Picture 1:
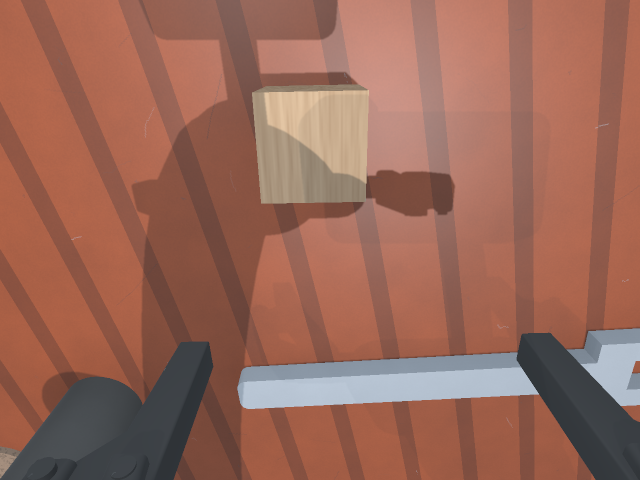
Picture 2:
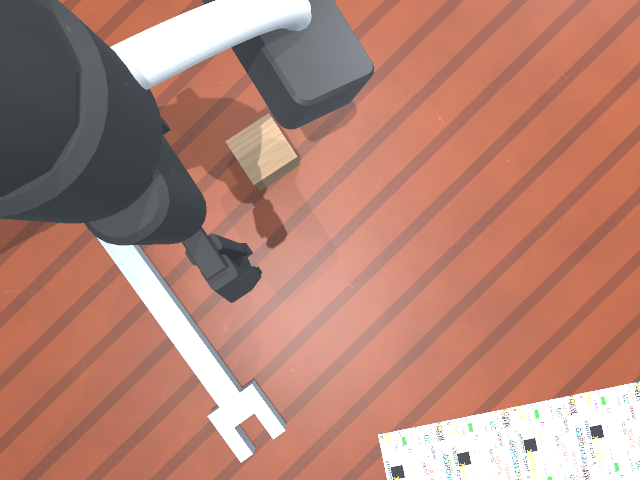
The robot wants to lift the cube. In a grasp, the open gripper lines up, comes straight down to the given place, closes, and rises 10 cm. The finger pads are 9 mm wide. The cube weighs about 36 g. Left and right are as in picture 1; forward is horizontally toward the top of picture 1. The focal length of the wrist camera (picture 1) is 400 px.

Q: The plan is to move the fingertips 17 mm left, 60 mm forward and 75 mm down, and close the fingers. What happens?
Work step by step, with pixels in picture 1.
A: Open fingertips: (197, 104) and (418, 97)
Their height above the table: 17 mm
Way in: clear.
The fingers overlap it by 22 mm from their tips.
Width at the pads: 38 mm
Once gripped, the pads press on it head-on.
Weight: about 36 g
Center of mass: (312, 140), 15 mm horizontally from the middle of where it's gripped
The pads can hold that.
Answer: It's held firmly, and lifts cleanly.
